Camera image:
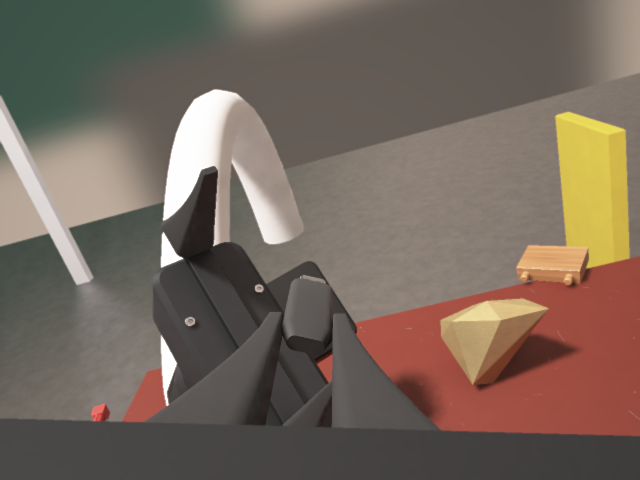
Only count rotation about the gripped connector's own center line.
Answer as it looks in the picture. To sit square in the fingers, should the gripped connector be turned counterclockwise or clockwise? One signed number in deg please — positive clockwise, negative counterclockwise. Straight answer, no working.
-12
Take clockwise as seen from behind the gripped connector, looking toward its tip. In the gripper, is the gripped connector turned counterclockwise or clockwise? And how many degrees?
clockwise, 12°
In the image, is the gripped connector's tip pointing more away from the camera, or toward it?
away
